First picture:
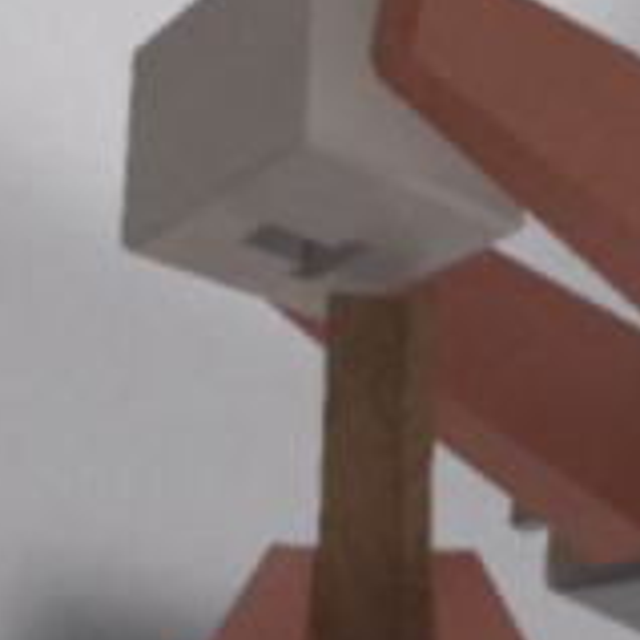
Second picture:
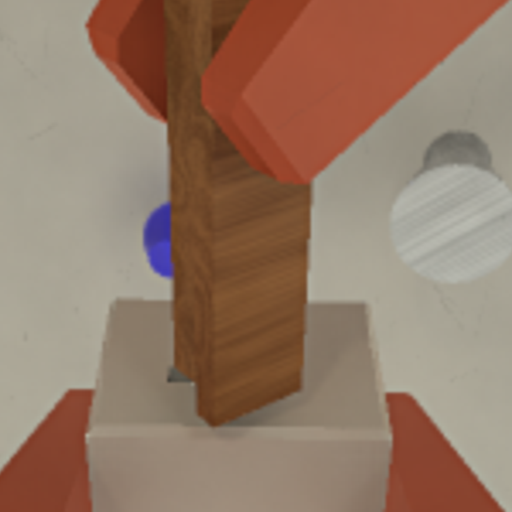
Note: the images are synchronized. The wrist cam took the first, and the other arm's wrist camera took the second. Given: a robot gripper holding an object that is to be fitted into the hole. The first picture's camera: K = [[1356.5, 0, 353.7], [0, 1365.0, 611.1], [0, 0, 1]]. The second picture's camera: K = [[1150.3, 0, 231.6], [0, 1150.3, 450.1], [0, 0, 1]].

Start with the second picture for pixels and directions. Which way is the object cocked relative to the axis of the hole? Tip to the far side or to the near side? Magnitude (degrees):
0 degrees
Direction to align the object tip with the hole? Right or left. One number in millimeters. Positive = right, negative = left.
-0.7
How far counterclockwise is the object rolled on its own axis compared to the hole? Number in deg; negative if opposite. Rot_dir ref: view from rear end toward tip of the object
+37
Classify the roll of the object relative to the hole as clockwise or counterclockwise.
Counterclockwise
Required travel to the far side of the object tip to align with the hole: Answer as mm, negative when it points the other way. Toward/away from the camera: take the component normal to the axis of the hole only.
+13.3
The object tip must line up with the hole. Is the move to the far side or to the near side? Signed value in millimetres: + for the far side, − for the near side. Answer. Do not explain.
+13.3
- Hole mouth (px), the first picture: [298, 249]
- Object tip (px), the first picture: [379, 302]
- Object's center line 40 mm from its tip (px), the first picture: [371, 593]
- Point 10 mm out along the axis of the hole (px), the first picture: [295, 322]
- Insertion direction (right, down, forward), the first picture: [0.03, -0.98, 0.18]
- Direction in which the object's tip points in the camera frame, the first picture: [0.03, -0.98, 0.18]
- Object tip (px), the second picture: [225, 386]
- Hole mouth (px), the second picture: [220, 354]
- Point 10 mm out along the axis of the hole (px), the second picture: [220, 294]
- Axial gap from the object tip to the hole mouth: 3.7 mm
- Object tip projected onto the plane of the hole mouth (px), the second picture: [225, 408]
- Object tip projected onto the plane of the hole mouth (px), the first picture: [380, 277]
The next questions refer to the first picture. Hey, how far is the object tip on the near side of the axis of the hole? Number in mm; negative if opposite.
-7.5
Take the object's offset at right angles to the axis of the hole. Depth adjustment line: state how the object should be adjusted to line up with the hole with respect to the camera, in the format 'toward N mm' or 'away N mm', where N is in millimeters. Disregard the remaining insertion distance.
toward 7.5 mm
